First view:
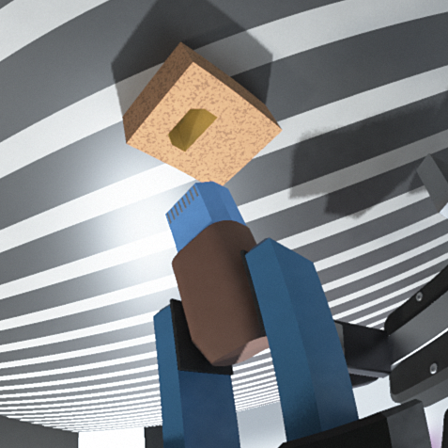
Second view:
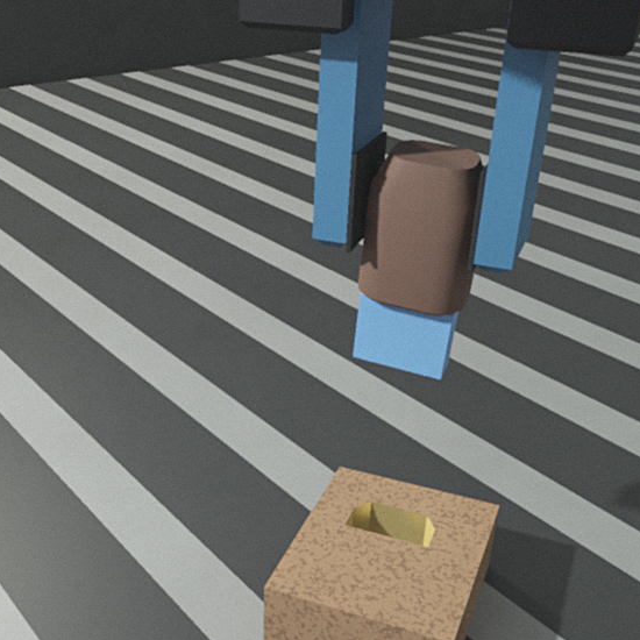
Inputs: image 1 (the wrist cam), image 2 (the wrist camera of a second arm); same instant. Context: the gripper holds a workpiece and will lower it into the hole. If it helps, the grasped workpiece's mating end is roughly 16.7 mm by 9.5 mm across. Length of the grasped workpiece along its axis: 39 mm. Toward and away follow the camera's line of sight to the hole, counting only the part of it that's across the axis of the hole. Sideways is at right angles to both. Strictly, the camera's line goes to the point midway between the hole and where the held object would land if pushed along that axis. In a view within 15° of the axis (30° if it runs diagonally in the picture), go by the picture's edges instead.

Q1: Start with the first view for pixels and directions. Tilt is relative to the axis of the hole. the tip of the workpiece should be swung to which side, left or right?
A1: right
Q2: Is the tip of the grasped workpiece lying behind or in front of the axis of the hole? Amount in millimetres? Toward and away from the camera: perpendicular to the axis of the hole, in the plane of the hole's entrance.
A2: In front, 3.5 mm
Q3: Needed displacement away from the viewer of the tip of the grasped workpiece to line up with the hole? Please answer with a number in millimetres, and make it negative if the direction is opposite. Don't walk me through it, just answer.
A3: +3.5
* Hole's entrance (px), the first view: (190, 128)
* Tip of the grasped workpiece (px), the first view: (193, 203)
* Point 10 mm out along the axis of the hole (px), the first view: (197, 147)
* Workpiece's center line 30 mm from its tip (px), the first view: (233, 312)
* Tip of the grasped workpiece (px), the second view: (403, 356)
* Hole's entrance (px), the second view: (392, 521)
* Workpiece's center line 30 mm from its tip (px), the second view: (427, 205)
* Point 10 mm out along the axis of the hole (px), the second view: (396, 480)
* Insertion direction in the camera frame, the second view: [-0.01, 0.85, 0.52]
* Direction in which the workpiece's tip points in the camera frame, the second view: [-0.04, 0.80, 0.60]
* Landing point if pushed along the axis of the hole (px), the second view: (387, 501)
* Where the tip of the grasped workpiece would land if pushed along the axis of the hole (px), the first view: (170, 125)
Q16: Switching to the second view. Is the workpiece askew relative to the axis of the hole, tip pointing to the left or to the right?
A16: Left
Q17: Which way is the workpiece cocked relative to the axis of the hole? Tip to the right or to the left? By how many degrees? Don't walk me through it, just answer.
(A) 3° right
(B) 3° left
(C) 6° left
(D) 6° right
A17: B
